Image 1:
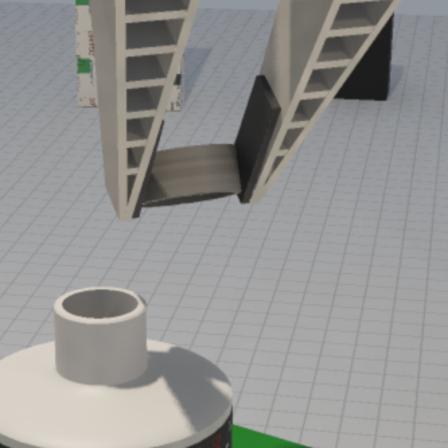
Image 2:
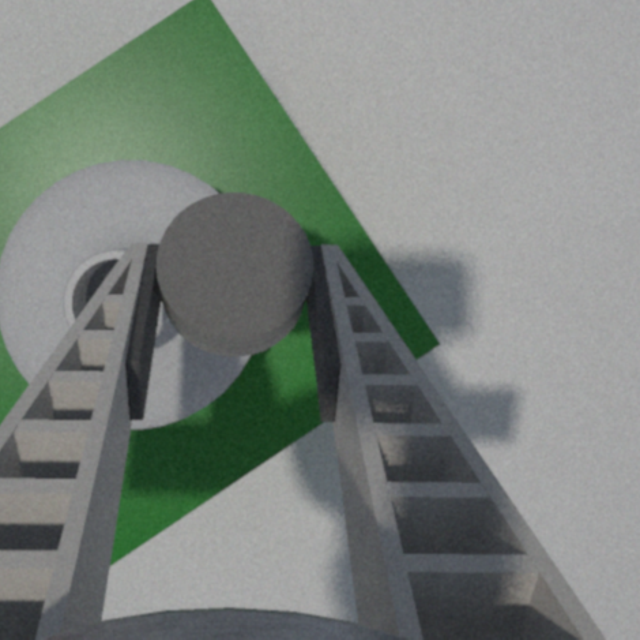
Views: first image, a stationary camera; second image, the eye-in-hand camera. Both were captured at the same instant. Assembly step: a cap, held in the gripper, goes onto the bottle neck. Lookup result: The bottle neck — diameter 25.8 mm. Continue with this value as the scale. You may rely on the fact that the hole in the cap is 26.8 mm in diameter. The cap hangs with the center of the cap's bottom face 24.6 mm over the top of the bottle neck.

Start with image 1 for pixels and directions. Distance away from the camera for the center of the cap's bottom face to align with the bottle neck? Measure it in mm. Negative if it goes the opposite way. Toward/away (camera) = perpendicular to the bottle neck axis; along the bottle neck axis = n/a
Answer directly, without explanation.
-16
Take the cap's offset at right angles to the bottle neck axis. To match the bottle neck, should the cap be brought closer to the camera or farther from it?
Closer
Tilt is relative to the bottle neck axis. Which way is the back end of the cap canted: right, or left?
It's canted left.
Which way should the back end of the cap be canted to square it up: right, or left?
It should be canted right.
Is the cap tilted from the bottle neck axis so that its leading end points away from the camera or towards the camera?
Towards
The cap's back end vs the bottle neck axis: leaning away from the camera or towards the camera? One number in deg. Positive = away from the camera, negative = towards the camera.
23
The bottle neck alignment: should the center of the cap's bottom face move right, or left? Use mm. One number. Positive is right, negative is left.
-24
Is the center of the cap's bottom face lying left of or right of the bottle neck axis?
Right
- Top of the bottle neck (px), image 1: x=100, y=303
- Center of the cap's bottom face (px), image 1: x=186, y=199
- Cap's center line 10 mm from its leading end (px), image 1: x=182, y=164
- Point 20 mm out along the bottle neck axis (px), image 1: x=98, y=235
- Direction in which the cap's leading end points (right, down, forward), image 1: [0.13, 0.99, 0.02]
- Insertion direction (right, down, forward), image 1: [0.01, 0.91, 0.41]
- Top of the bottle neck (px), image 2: x=115, y=302
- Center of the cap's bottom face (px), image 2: x=233, y=285
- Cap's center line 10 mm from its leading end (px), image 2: x=234, y=268
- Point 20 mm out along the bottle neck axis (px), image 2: x=101, y=310
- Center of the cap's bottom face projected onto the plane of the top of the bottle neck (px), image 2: x=233, y=279
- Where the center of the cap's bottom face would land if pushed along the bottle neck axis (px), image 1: x=186, y=282
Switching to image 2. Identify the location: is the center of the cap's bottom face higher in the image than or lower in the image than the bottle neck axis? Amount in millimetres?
Higher, 6 mm
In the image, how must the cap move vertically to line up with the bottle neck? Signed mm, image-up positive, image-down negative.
-6 mm
